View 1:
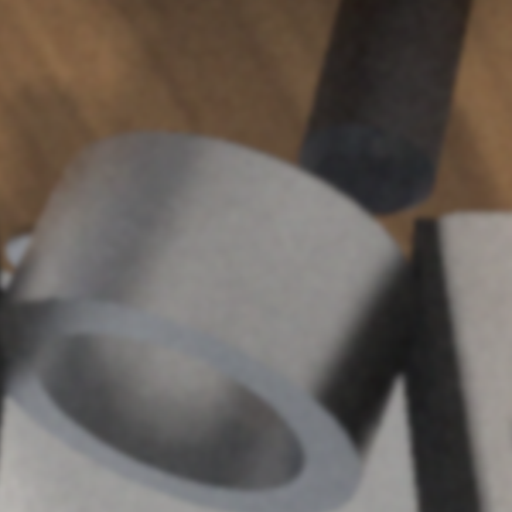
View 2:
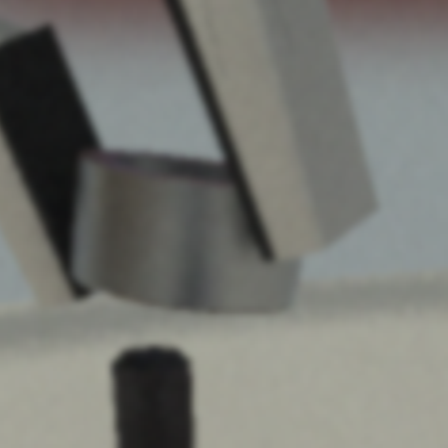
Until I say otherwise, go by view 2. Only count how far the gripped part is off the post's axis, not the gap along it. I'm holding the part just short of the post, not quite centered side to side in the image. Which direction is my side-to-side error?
Rightward.
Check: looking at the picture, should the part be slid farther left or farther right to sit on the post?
Farther left
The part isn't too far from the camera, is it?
No, it isn't.
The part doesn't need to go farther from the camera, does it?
Yes, it does.
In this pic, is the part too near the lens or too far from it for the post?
Too near
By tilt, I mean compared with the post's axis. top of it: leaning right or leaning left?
right
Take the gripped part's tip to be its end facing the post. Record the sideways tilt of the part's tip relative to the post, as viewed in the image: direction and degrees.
Left, 8°
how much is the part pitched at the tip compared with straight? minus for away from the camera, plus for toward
-2°
